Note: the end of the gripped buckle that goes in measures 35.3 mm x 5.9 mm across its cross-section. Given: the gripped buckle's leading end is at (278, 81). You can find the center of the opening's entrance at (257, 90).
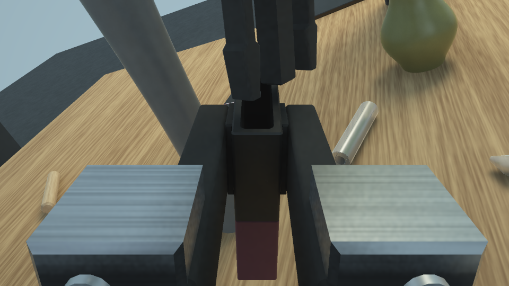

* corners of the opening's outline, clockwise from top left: (244, 62), (269, 62), (274, 129), (239, 129)
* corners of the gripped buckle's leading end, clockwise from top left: (231, 98), (298, 66), (317, 67), (252, 101)
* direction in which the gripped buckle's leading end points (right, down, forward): [0.09, 0.92, 0.38]
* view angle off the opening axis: 64 deg
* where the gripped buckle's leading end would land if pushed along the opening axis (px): (278, 90)

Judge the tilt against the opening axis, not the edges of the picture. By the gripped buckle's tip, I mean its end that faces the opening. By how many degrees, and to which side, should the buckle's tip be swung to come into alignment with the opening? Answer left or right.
5 degrees, left

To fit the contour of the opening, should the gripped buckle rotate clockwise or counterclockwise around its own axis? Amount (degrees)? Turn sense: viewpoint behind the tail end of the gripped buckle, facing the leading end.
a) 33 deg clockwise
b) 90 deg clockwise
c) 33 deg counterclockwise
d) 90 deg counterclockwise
c

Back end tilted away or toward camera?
away

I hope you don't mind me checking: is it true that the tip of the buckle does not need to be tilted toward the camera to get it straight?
Yes

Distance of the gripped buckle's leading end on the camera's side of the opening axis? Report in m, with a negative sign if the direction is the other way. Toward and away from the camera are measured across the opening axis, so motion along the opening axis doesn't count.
-0.0004

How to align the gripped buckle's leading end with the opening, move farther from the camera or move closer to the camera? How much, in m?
closer, 0.0004 m
